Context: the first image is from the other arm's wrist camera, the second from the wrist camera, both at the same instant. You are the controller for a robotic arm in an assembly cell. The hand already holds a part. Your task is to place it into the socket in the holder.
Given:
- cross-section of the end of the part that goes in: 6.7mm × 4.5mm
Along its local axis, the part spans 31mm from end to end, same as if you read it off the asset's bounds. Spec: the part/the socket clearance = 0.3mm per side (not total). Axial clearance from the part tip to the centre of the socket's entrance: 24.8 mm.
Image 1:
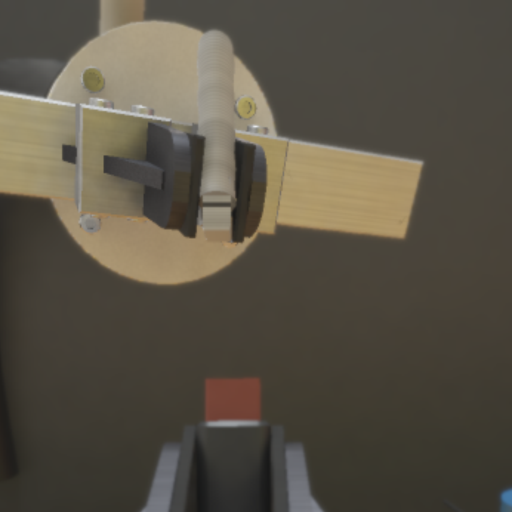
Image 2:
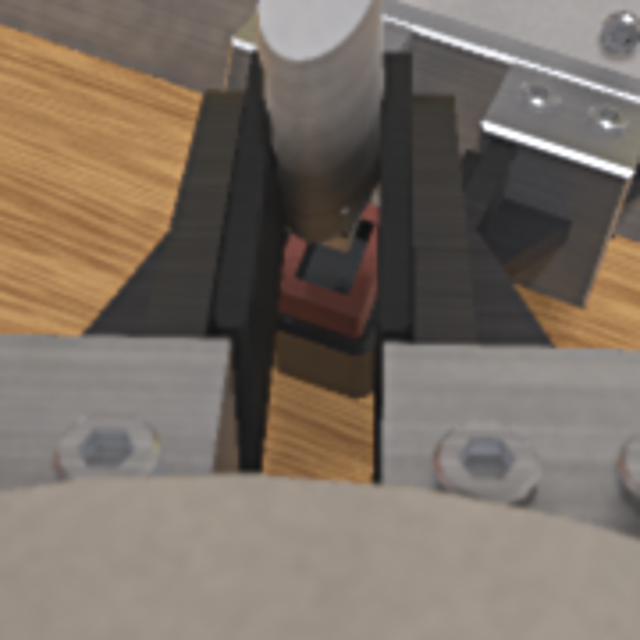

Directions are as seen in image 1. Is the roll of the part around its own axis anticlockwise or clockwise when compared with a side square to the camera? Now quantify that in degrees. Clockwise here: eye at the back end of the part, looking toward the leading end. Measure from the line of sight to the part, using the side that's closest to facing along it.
clockwise, 2°
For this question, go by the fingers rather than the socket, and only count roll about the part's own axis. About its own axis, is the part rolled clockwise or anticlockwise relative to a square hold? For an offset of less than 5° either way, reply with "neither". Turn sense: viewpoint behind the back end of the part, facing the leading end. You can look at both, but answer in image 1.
clockwise
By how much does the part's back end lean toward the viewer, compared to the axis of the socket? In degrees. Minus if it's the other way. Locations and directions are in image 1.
0
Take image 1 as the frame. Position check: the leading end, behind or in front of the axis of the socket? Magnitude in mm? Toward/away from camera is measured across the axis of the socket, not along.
behind, 5.0 mm
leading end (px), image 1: (217, 236)
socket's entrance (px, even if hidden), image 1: (233, 381)
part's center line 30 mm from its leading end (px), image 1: (215, 54)
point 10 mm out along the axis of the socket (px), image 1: (232, 318)
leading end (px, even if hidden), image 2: (334, 204)
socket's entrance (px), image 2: (335, 249)
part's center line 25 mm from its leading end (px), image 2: (323, 35)
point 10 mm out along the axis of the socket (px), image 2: (332, 208)
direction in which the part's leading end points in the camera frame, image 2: [0.01, 0.41, 0.91]
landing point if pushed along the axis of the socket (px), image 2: (340, 309)
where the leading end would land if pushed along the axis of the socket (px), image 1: (220, 384)
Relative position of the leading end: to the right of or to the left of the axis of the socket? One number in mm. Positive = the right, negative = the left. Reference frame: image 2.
0.1
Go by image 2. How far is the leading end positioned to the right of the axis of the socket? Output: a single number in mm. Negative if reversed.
0.1
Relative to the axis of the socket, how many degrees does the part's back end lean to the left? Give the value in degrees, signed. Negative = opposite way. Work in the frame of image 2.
0
